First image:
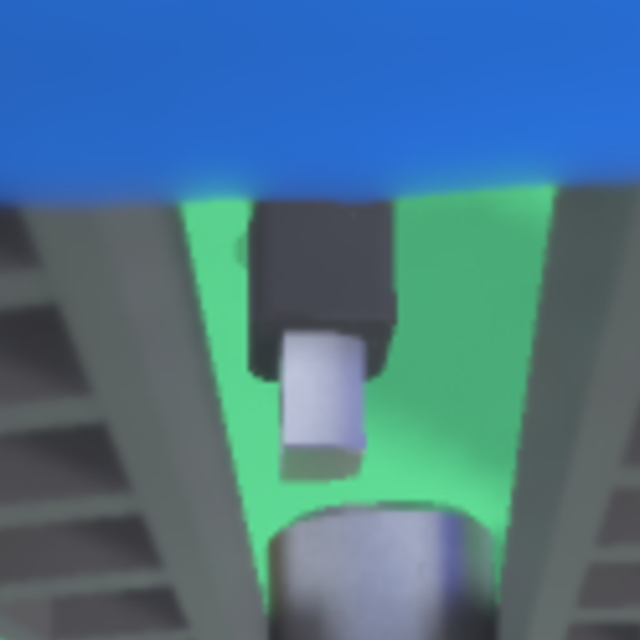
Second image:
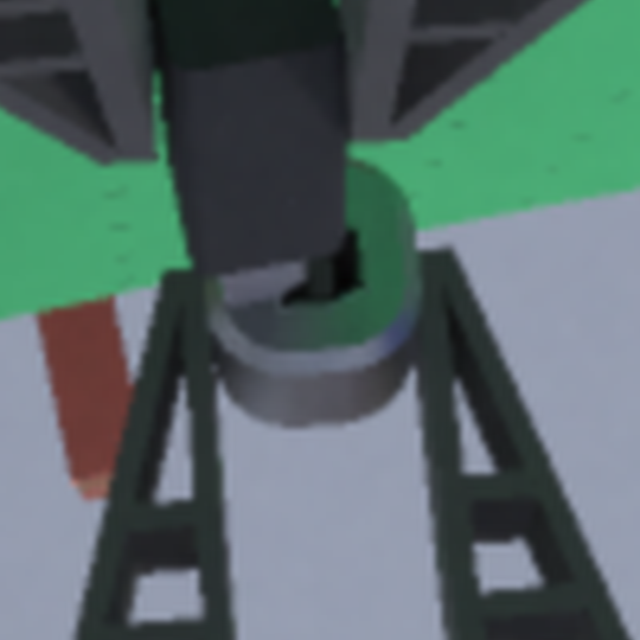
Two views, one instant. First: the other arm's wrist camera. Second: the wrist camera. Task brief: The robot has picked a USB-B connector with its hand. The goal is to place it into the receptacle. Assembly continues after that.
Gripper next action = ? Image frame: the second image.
Twist the USB-B connector 7.5 deg clockwise, as seen from its rear end. Move the USB-B connector 5.5 mm right and 2.4 mm farther from the camera. Then guide it straight in.
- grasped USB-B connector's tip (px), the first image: (321, 465)
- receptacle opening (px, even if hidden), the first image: (387, 536)
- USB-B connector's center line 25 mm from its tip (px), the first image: (319, 236)
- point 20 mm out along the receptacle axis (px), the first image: (380, 343)
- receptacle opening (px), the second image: (319, 261)
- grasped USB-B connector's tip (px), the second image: (258, 259)
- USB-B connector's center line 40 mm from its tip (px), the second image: (245, 21)
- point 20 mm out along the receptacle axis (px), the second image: (319, 167)
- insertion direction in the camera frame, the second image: [-0.09, 0.21, 0.97]
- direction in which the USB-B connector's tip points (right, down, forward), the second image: [-0.10, 0.24, 0.97]
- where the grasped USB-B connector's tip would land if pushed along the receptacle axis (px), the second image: (260, 287)
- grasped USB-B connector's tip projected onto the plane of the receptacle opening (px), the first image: (323, 531)
